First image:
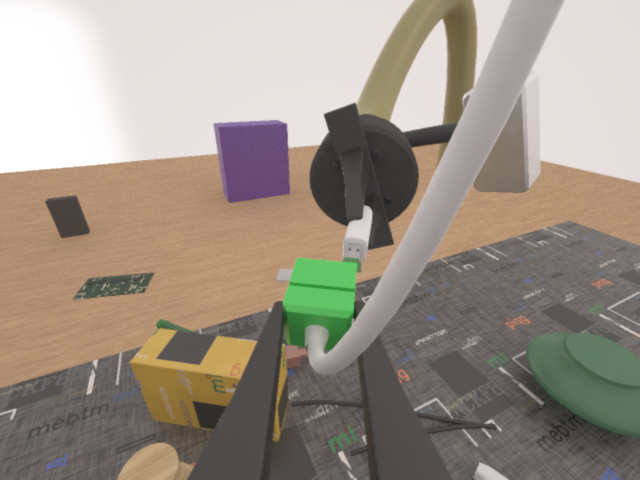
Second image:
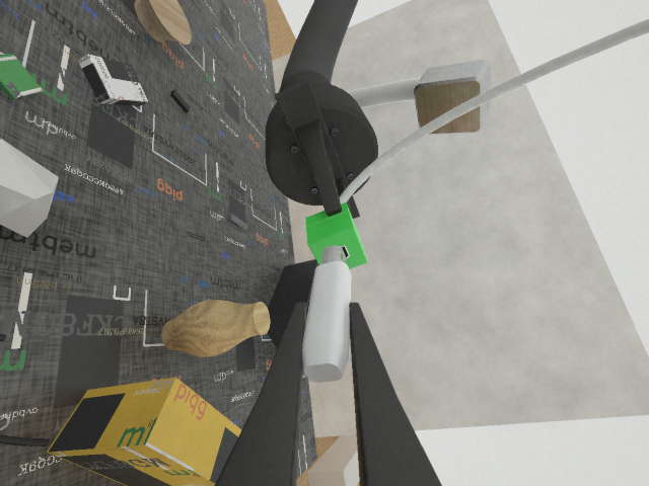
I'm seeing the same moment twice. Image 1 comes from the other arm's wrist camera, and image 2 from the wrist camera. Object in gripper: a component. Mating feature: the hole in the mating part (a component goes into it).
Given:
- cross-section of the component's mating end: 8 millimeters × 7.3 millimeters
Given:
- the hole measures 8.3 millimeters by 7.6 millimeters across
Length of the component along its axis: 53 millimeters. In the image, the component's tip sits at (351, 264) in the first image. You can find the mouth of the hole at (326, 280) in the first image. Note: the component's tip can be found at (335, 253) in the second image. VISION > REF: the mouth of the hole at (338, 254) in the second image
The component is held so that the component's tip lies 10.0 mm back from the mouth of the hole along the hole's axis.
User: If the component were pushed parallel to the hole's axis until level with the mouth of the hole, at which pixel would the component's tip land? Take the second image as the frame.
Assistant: (332, 239)
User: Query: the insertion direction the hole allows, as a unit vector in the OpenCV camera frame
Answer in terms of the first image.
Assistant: [-0.14, 0.61, -0.78]
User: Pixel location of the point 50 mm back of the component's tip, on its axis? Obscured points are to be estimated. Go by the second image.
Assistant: (324, 362)
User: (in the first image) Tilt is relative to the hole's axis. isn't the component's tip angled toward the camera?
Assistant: yes
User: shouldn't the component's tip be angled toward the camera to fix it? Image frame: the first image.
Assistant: no
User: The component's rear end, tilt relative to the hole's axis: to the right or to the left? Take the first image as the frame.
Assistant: Right
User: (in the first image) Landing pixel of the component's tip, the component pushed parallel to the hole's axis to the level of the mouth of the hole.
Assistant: (349, 282)
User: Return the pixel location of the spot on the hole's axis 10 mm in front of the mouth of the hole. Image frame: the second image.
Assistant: (341, 268)
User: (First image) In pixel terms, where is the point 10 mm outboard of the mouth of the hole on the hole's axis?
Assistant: (329, 263)
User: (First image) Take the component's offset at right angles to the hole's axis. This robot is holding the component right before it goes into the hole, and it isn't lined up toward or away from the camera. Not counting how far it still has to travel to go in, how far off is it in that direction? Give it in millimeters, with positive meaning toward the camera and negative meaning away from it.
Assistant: +0.9 mm
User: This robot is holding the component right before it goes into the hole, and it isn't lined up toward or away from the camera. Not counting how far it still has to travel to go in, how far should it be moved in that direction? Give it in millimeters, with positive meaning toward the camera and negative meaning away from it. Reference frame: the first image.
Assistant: -0.9 mm
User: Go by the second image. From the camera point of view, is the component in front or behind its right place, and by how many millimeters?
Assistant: In front, 8.9 mm
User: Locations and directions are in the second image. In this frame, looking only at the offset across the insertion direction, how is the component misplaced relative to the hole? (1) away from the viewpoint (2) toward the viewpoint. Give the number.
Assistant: 2
